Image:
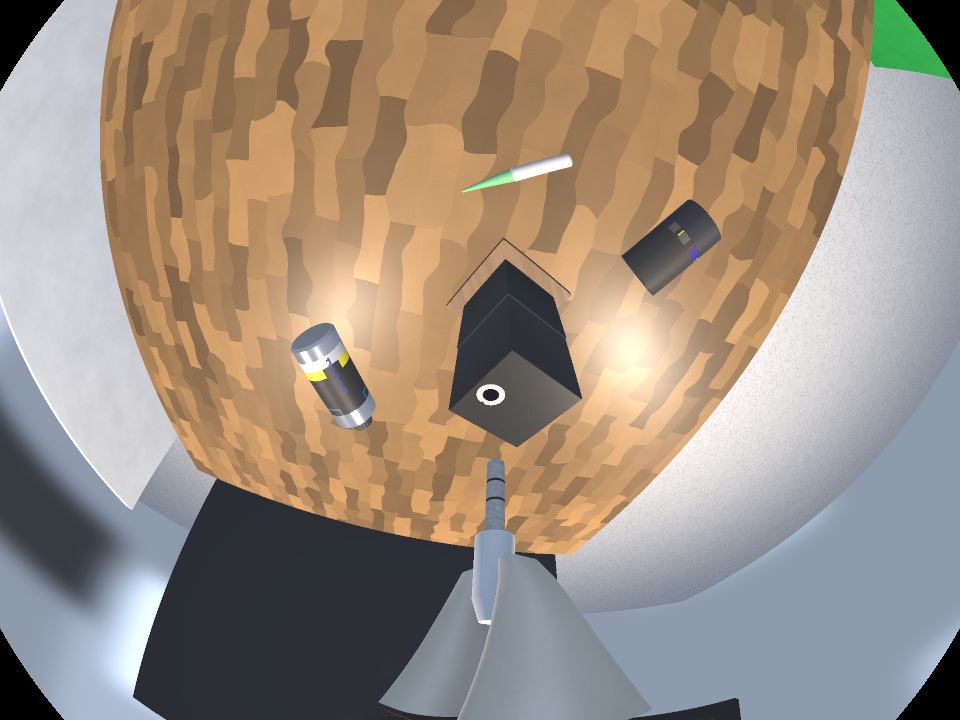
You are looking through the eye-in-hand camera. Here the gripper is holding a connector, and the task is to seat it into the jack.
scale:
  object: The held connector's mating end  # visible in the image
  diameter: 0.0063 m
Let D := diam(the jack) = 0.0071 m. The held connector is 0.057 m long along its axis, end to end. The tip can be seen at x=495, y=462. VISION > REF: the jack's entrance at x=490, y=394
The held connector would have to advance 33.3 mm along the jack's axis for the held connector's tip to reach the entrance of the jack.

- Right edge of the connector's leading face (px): x=502, y=462
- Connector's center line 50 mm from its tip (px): x=493, y=598
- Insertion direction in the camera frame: [0.04, -0.60, 0.80]
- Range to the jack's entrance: 14.6 cm
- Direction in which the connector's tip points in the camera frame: [0.04, -0.60, 0.80]
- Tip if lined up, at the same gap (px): x=489, y=457
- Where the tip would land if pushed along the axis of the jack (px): x=496, y=399

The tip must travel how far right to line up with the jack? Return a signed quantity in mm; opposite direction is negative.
-2.4

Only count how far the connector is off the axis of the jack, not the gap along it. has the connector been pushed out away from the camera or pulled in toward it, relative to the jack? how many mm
pushed out away from the camera, 2.6 mm

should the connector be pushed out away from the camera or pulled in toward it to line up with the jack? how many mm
pulled in toward the camera, 2.6 mm
